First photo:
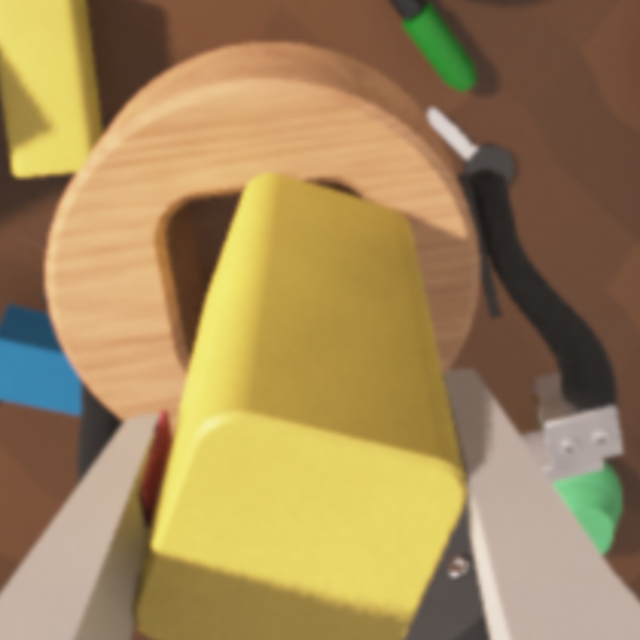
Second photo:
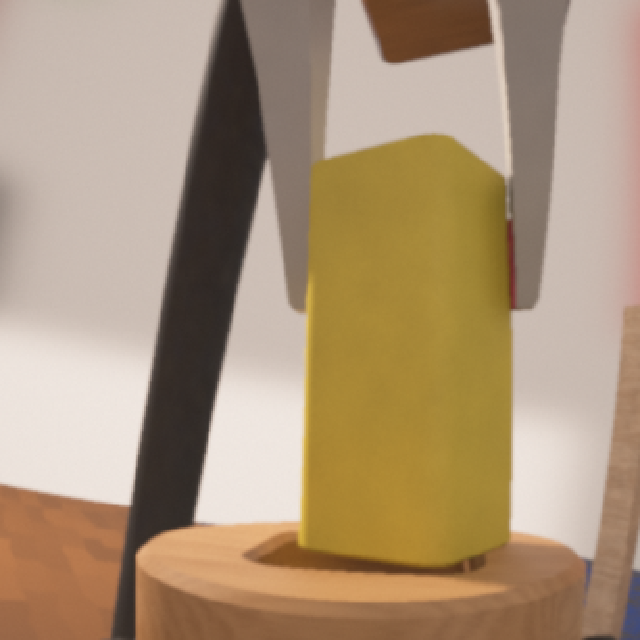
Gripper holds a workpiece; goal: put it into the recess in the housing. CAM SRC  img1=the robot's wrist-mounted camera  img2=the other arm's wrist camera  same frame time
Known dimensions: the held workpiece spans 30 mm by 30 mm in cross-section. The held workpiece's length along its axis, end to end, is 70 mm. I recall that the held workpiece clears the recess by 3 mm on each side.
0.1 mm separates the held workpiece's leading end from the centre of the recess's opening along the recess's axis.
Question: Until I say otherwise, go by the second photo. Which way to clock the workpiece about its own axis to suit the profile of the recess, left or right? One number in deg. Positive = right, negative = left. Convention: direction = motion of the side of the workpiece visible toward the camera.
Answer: 26.0

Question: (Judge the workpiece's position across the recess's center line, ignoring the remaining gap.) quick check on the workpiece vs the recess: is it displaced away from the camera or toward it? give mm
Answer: away from the camera, 2.7 mm

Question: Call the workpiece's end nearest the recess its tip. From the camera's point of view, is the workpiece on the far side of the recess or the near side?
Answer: The far side

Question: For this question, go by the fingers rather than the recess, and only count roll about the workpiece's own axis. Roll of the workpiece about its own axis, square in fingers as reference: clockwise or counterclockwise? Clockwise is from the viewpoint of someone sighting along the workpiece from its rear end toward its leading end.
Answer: clockwise

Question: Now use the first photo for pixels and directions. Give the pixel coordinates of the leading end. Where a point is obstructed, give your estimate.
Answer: (310, 265)

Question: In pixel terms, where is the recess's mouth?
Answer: (277, 286)

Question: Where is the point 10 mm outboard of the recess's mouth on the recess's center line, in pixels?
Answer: (274, 314)

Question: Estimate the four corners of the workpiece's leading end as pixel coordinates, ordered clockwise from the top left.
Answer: (256, 168), (413, 217), (359, 353), (206, 312)

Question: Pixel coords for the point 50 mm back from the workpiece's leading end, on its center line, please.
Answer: (304, 441)

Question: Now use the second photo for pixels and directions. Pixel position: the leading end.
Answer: (407, 547)

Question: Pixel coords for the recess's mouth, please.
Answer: (370, 549)

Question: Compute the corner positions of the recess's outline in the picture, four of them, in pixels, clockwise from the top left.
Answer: (238, 561), (293, 529), (473, 535), (477, 573)

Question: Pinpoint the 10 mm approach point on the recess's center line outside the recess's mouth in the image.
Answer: (372, 494)

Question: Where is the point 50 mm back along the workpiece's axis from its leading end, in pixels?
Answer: (412, 271)

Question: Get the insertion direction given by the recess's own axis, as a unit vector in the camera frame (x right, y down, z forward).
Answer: [-0.03, 0.96, -0.27]

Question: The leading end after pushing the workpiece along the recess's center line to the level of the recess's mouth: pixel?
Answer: (407, 547)

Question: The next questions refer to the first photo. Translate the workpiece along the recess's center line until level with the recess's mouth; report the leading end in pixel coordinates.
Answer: (310, 264)
